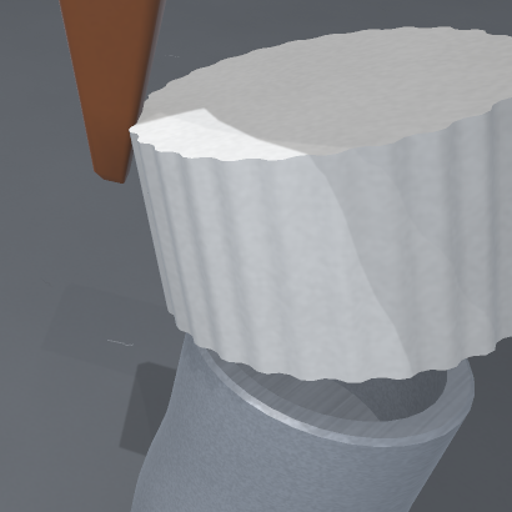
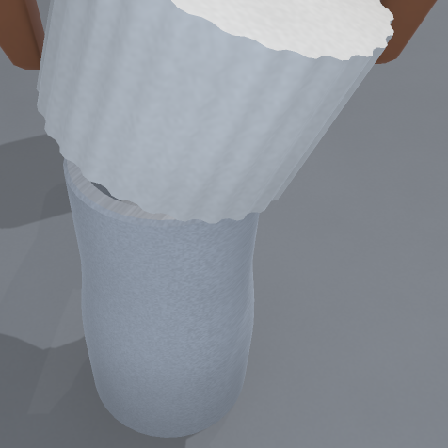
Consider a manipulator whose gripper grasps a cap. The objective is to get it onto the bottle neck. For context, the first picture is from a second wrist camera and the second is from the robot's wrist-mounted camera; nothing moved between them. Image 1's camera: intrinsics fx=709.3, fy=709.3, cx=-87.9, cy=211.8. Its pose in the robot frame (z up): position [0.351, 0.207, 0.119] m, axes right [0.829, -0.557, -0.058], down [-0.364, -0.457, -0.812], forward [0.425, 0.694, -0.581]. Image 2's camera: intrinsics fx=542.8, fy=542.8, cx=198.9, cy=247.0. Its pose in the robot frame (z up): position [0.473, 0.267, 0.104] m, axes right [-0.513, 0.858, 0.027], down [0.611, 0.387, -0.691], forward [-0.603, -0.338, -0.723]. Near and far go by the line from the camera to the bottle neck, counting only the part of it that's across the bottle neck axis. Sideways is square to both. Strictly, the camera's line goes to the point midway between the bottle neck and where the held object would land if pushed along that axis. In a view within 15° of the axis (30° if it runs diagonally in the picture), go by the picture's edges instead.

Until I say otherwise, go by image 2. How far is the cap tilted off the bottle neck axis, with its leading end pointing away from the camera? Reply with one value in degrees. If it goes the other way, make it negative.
6

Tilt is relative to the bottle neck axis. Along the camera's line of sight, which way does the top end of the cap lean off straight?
Toward the camera

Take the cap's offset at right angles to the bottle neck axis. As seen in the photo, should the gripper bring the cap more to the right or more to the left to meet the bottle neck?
It should bring it more to the left.

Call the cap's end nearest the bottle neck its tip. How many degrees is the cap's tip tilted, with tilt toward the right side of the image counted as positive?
-19°

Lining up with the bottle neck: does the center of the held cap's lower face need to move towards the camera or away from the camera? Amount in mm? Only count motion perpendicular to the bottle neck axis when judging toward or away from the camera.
Away, 2 mm

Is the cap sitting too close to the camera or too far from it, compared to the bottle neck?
Too close
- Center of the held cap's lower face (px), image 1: (329, 280)
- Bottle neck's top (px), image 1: (324, 336)
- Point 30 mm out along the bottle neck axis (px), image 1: (416, 102)
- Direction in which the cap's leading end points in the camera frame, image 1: [0.31, 0.88, 0.36]
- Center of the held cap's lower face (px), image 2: (173, 118)
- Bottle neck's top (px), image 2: (165, 153)
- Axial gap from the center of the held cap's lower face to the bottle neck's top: 7 mm
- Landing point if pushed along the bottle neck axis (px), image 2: (173, 160)
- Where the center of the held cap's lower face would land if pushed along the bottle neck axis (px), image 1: (313, 324)

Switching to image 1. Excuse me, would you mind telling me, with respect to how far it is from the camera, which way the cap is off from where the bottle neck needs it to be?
Too far from the camera

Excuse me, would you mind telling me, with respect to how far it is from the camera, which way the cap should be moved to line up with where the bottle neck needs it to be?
Nearer the camera

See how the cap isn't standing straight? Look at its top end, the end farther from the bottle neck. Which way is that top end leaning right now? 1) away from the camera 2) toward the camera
1

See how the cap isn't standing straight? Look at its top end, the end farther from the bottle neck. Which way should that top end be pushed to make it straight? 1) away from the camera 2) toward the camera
2
